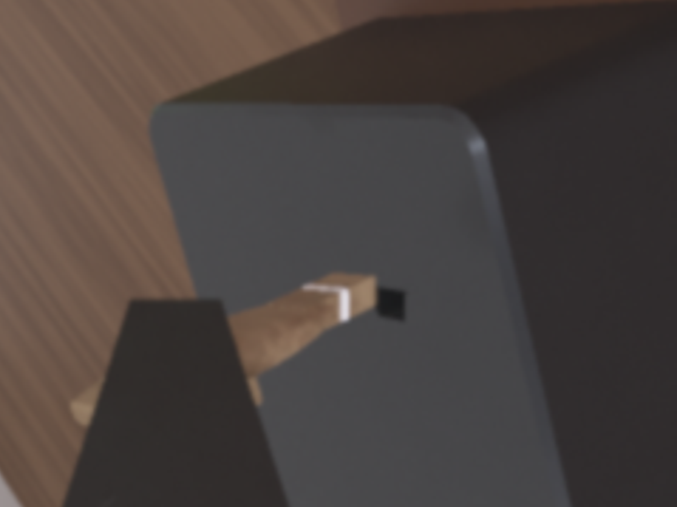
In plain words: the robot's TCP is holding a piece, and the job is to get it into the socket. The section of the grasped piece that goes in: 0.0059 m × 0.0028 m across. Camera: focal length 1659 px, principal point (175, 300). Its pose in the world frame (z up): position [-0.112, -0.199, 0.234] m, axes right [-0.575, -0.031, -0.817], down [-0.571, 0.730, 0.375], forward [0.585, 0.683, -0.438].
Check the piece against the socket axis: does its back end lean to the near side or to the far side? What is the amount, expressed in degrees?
0°
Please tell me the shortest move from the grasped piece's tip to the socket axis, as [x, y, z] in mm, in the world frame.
[4.0, 9.1, 0.0]
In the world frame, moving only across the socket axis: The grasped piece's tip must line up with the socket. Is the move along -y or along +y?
+y
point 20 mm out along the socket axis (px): (215, 388)
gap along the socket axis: 8.1 mm
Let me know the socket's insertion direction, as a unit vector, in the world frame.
[0.00, 0.00, -1.00]
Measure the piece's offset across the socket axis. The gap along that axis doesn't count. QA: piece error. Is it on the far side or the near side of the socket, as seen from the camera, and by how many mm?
Near side, 9.7 mm
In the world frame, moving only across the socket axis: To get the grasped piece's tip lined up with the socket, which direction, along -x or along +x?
+x
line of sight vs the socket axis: 58°
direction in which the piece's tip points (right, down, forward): [0.82, -0.36, 0.44]
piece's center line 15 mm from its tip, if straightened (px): (219, 356)
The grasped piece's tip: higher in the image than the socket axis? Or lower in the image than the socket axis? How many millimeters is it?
2.3 mm higher
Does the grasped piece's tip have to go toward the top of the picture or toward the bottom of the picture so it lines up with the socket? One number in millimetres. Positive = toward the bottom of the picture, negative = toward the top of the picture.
2.3
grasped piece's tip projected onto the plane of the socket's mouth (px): (429, 255)
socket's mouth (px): (388, 303)
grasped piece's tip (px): (359, 289)
